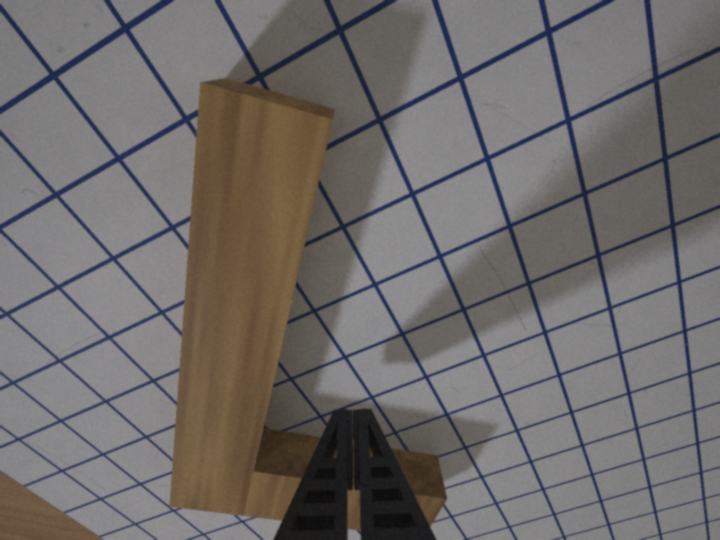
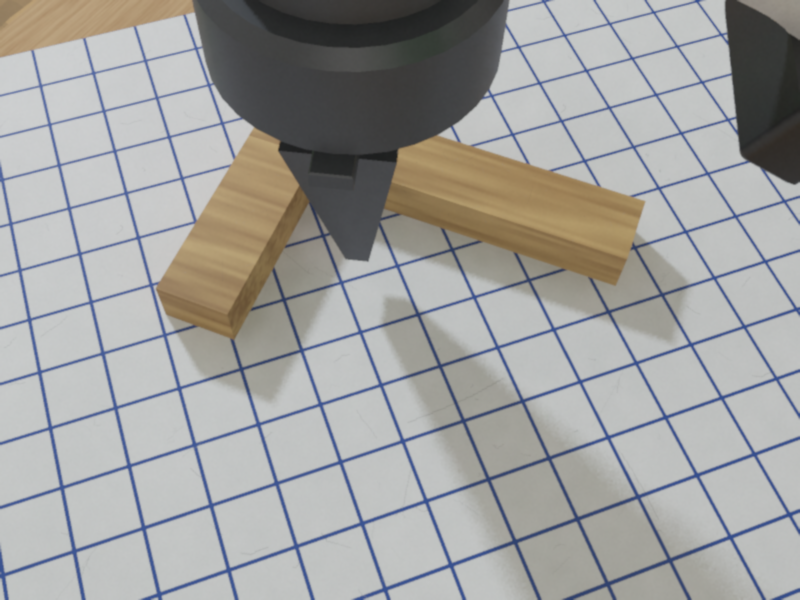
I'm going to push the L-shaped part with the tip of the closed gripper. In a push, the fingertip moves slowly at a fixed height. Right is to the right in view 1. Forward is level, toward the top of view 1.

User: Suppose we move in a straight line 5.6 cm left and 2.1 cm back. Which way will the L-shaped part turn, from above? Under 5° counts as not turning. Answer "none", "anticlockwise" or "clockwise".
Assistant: clockwise
